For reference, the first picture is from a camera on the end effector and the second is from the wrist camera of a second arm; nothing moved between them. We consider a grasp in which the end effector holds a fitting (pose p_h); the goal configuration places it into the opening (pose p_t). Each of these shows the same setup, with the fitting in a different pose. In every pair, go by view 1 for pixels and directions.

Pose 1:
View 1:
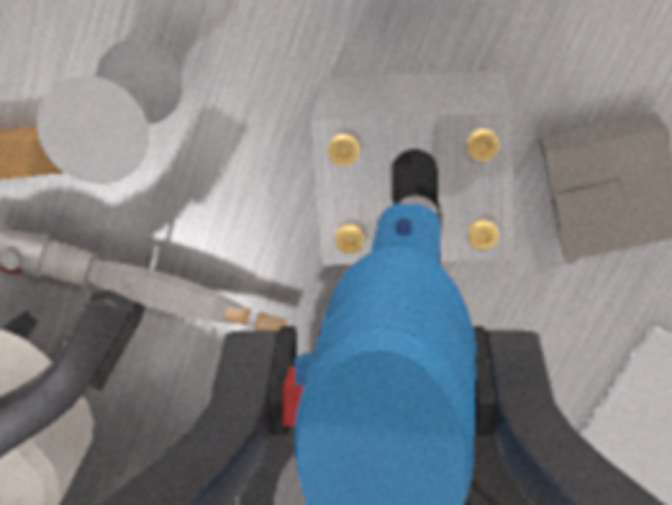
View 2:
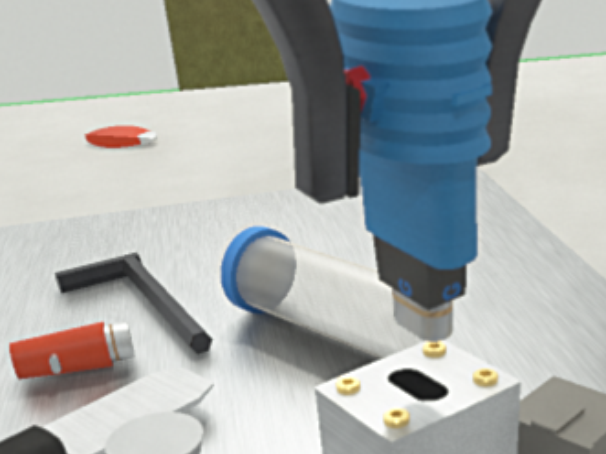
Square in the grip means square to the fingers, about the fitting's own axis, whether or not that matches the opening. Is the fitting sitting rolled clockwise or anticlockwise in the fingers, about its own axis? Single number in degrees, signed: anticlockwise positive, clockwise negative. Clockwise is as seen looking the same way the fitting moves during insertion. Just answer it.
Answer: 0
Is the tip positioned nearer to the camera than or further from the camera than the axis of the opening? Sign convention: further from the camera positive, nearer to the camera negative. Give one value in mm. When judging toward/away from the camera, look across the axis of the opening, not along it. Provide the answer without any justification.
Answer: 2.3
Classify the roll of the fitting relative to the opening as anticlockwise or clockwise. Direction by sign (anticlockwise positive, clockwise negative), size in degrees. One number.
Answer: -3
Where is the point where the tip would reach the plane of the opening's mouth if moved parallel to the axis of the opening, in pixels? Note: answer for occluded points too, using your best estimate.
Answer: (416, 204)

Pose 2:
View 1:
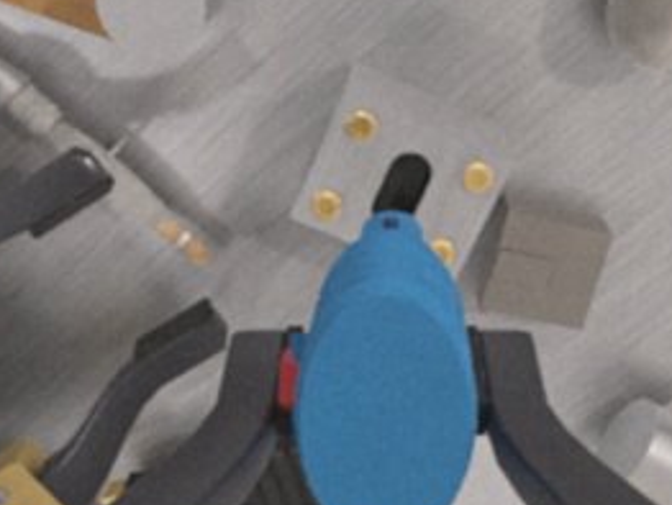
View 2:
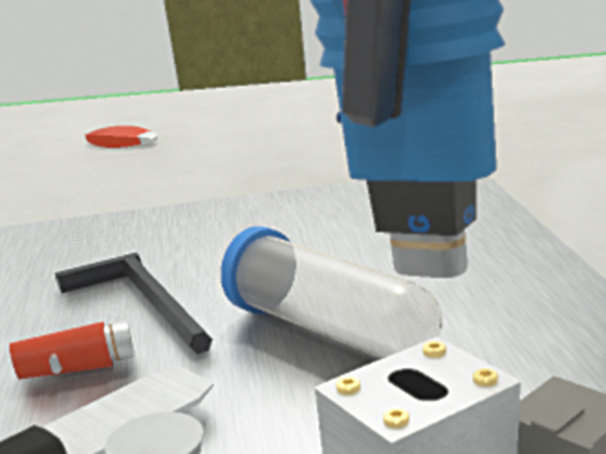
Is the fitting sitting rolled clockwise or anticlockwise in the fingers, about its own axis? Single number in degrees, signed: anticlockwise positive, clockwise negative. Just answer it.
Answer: 0
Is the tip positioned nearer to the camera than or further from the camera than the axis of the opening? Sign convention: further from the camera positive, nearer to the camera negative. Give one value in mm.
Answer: 4.4
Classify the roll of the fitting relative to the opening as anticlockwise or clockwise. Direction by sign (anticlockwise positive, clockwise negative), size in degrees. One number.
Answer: 24
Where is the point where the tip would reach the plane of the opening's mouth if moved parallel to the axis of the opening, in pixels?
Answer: (392, 213)

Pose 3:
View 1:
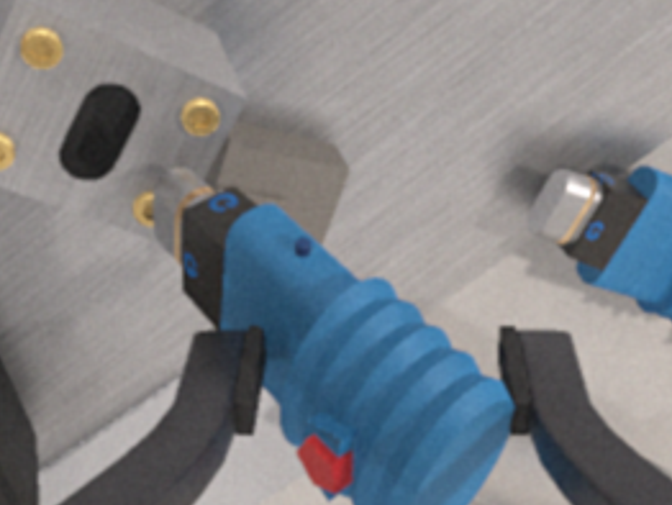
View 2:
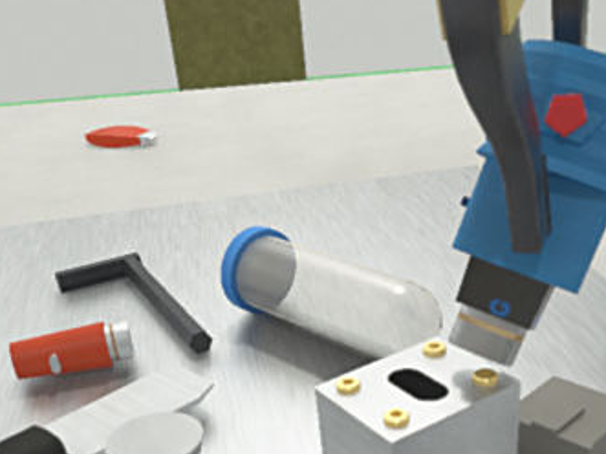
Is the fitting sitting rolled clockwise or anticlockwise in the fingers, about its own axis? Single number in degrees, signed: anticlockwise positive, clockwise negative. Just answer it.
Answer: -12
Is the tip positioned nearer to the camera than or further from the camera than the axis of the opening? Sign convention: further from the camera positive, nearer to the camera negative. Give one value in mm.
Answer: 12.1
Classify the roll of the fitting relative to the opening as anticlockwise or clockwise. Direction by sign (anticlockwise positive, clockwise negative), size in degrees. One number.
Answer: 31
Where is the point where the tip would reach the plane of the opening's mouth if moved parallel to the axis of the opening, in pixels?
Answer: (168, 191)

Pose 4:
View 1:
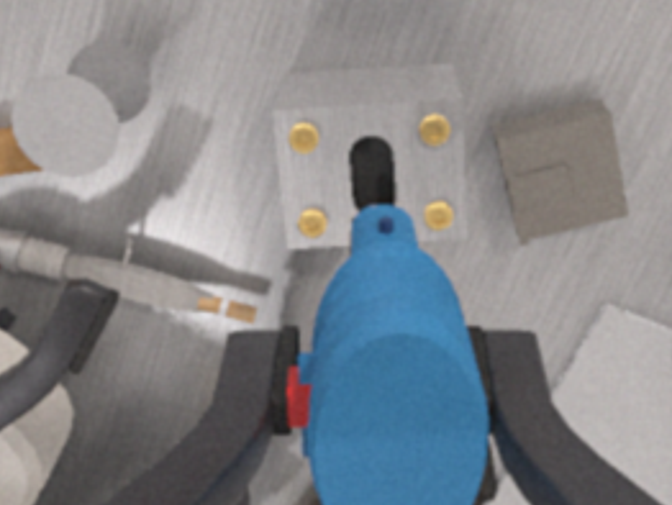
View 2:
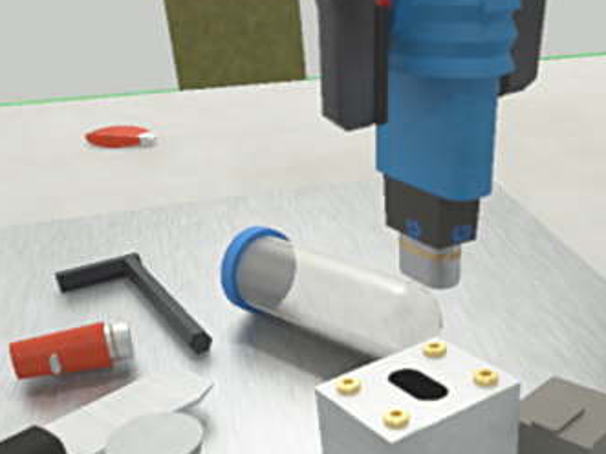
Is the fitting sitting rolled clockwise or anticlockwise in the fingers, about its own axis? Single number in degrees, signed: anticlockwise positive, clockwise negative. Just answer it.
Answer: 0
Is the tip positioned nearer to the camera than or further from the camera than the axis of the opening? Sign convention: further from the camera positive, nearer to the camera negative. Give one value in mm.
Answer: 3.3
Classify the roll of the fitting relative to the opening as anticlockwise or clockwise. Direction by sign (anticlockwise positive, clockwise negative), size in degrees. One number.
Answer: -4
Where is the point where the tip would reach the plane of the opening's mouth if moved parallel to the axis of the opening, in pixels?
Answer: (378, 193)

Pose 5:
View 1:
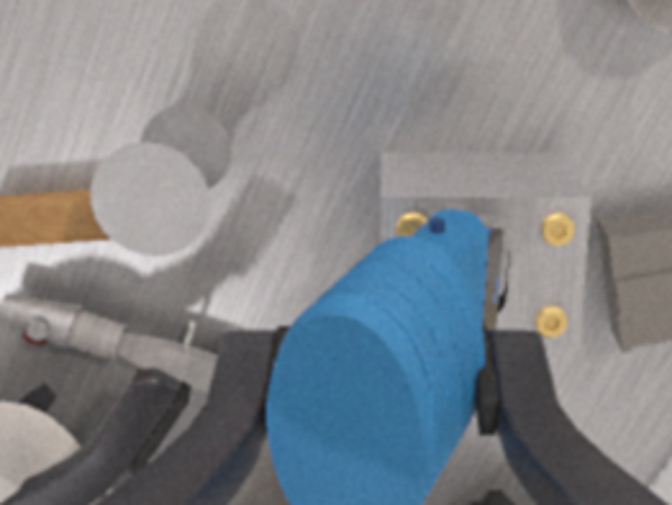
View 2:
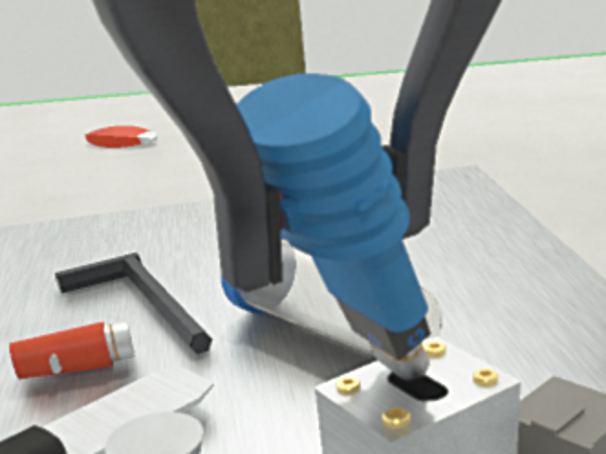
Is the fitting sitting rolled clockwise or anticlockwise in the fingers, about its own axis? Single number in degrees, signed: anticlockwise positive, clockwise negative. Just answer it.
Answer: -1
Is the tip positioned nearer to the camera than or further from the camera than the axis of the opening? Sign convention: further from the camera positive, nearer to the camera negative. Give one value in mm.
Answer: -4.8
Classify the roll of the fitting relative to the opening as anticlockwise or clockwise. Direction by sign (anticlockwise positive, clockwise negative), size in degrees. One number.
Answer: -1
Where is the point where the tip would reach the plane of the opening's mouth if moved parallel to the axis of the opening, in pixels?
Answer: (485, 248)
